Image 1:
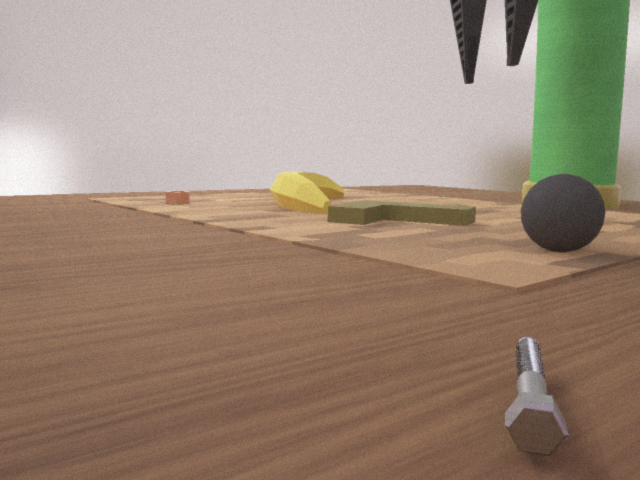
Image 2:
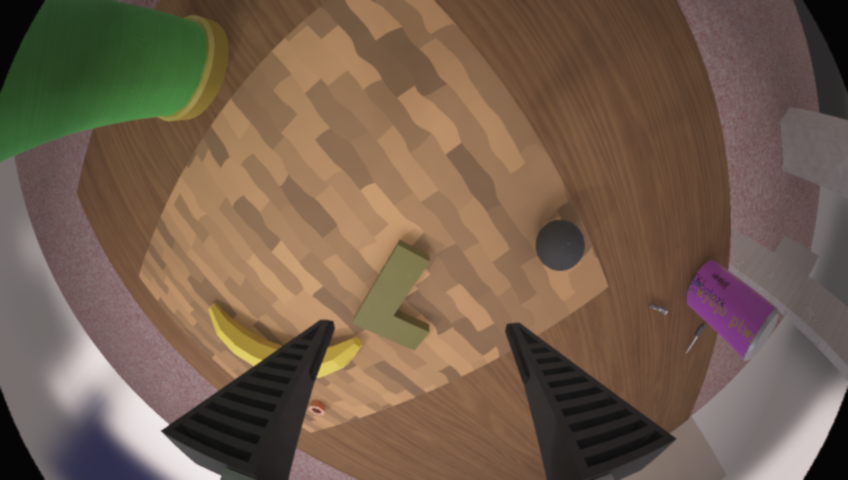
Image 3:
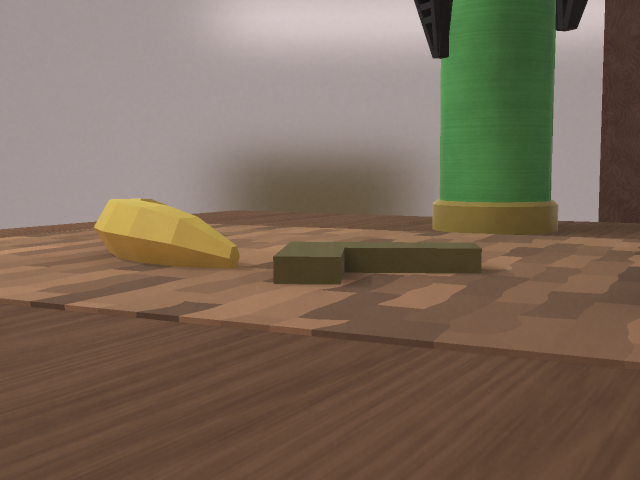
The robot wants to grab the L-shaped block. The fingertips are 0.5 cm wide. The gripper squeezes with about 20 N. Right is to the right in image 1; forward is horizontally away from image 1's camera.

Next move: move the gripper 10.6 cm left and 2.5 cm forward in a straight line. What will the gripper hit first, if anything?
Nothing
